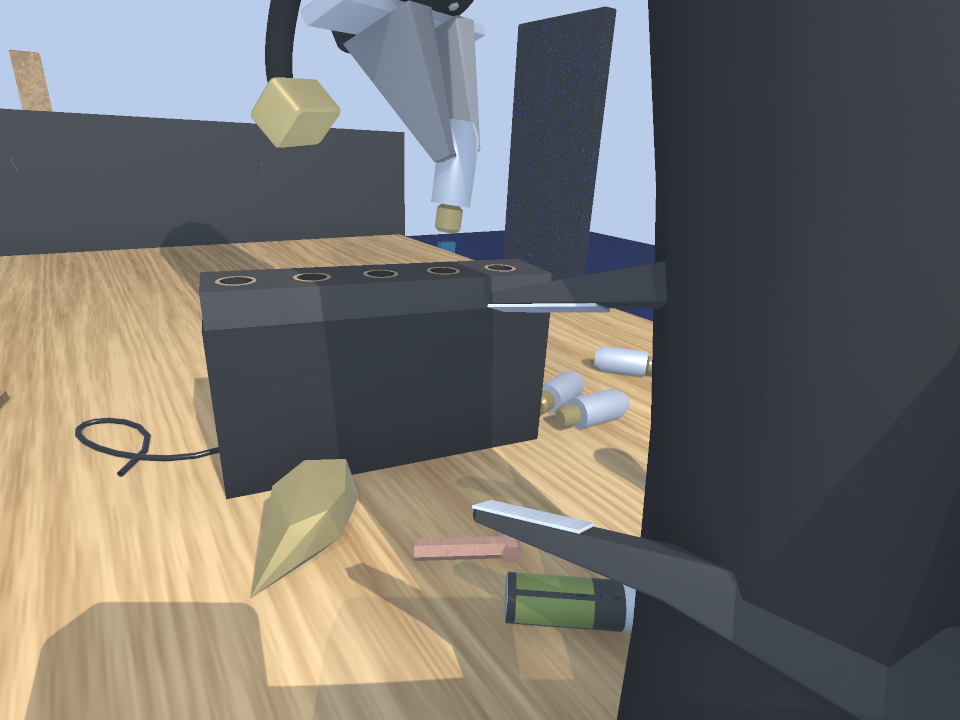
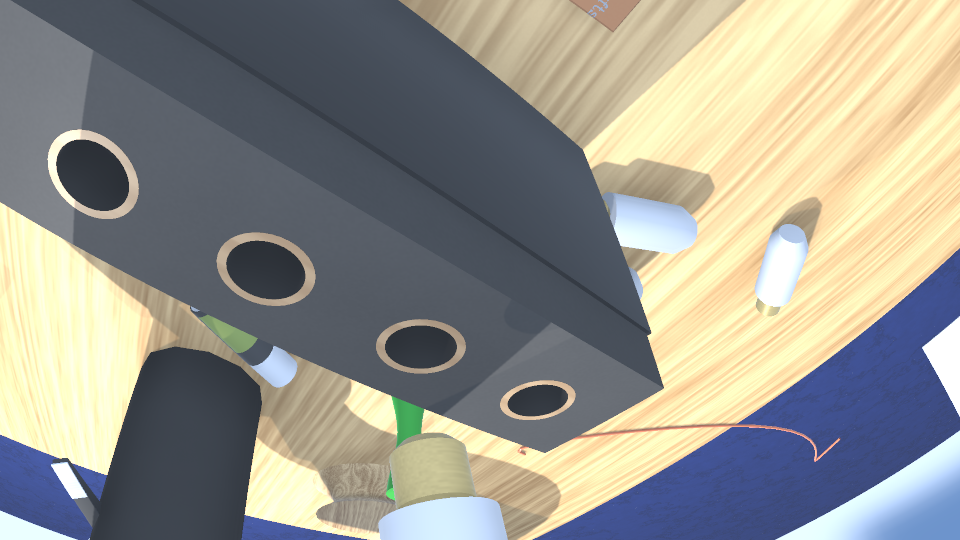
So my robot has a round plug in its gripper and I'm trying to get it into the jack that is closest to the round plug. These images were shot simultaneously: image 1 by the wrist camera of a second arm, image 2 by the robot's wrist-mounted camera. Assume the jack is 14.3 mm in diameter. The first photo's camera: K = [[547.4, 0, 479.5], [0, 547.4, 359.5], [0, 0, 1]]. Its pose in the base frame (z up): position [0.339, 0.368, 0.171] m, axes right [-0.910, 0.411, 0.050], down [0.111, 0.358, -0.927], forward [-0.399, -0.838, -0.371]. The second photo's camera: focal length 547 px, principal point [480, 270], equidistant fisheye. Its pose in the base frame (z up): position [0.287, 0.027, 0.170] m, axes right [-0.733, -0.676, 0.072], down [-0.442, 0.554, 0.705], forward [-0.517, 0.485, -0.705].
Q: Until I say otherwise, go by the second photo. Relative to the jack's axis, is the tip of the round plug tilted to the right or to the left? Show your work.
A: Tip at [426, 444]
10 mm back along its center line: [435, 496]
If it were straight, that would be at [427, 496]
The difference has a component of 8.0 px to the right
At about 5.94 px/mm, that's 8.0 / 5.94 = 1.3 mm
Its back end leans asin(1.3 / 10) = 7° that way, so its tip points to the left
Final answer: left
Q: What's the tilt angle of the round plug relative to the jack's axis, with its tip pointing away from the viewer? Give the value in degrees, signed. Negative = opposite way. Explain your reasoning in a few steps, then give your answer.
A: Tip at [426, 444]
10 mm back along its center line: [435, 496]
If it were straight, that would be at [427, 496]
The difference has a component of 0.9 px away from the viewer
At about 2.12 px/mm, that's 0.9 / 2.12 = 0.4 mm
Its back end leans asin(0.4 / 10) = 2° that way, so its tip points toward the viewer
Final answer: -2
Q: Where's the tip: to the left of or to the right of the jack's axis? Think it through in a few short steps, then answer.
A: Tip at [426, 444], jack at [420, 348]
Gap along the axis ≈ 20.6 mm
Pushed straight in, it lands at [424, 352]
Its miss has a component of 3.6 px to the right
Scale that way ≈ 5.04 px/mm
Offset = 3.6 / 5.04 = 0.7 mm
Final answer: right
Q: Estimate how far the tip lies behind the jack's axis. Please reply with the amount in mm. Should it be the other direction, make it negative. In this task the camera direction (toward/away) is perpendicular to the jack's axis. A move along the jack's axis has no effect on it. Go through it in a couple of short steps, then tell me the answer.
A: The second photo: tip at [426, 444], jack at [420, 348]
The first photo: tip at [447, 232], jack at [443, 270]
Let g be the gap along the axis, d the offset away from the second photo's camera, and s the offset to the right in the second photo
s ≈ 0.7 mm
In the second photo it looks 17.2 mm out along the axis: 0.8 g + 0.6 d = 17.2
In the first photo it looks 1.5 mm across the axis (right is positive): 0.86 d + 0.51 s = 1.5
Solving: g = 20.5 mm, d = 1.3 mm
Final answer: +1.3
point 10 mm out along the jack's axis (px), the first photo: [443, 252]
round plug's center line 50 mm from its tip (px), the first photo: [460, 131]
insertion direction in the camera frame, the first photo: [-0.05, 0.93, 0.37]
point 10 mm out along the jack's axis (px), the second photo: [421, 390]
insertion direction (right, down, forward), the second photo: [-0.07, -0.71, 0.71]
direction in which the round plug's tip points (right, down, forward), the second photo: [-0.20, -0.73, 0.65]
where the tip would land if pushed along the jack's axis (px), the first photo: [446, 270]
